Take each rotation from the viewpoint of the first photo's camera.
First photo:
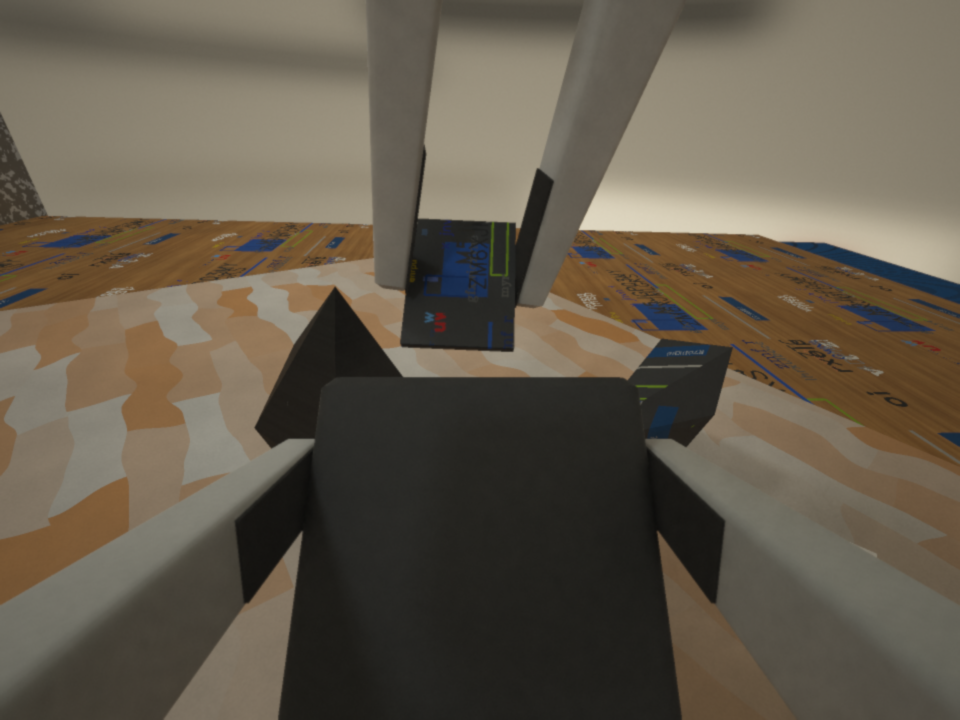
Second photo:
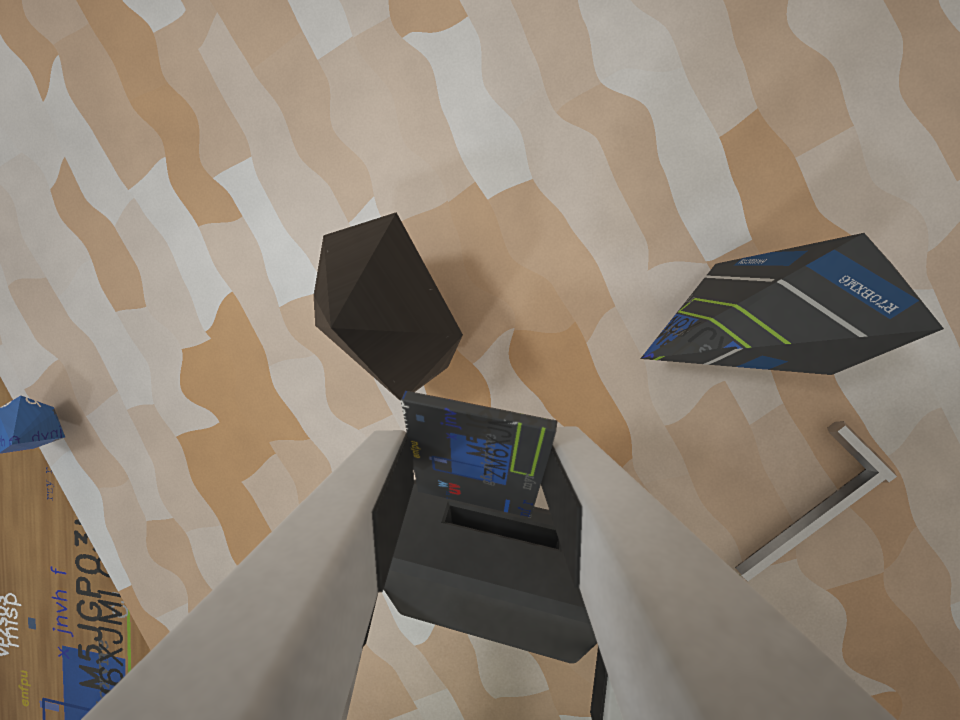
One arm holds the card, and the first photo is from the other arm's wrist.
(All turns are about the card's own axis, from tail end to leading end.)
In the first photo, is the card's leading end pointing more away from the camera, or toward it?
toward

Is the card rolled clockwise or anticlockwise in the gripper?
anticlockwise
